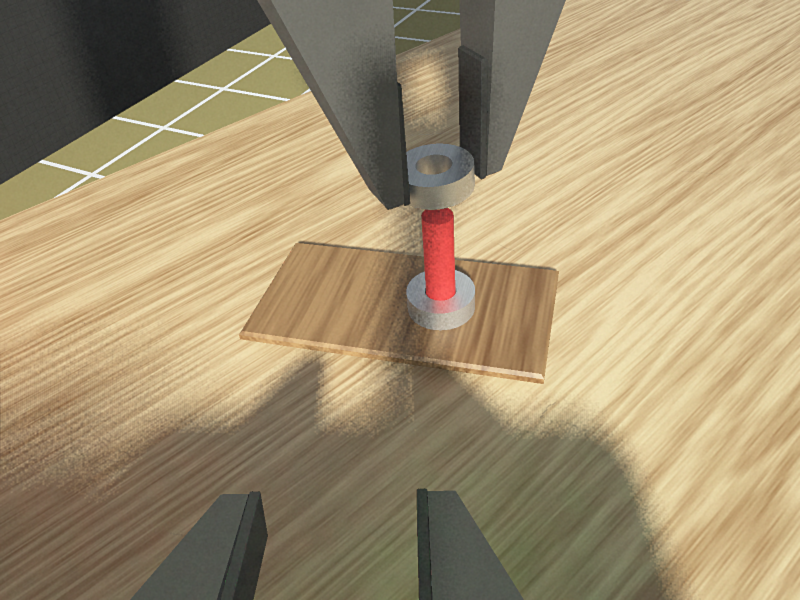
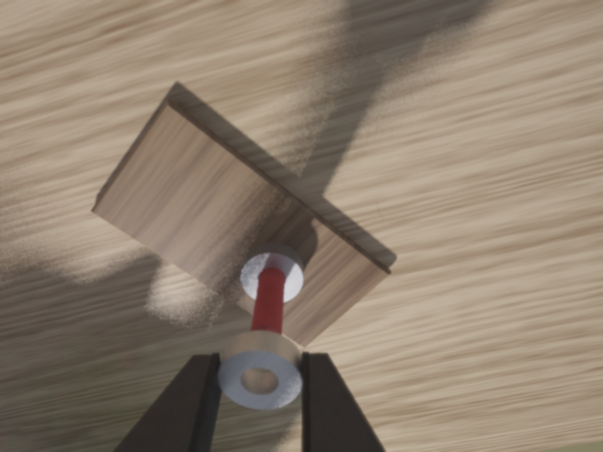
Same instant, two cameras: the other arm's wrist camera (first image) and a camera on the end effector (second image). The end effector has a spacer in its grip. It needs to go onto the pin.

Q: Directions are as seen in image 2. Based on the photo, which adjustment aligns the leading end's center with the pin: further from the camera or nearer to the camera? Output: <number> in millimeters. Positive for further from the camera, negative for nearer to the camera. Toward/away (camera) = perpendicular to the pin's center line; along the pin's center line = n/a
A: 0.2
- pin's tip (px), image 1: (437, 215)
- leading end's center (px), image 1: (435, 187)
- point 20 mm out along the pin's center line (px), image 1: (434, 154)
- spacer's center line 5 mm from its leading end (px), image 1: (434, 172)
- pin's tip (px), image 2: (265, 336)
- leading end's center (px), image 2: (263, 359)
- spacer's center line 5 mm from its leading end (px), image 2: (260, 373)
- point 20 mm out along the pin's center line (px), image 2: (259, 391)
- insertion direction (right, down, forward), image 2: [0.00, -0.48, 0.88]
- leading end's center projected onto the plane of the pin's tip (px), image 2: (265, 336)
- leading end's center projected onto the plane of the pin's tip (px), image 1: (437, 214)
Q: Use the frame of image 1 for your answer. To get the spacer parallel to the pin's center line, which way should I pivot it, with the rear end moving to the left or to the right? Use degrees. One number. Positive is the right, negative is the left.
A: 2
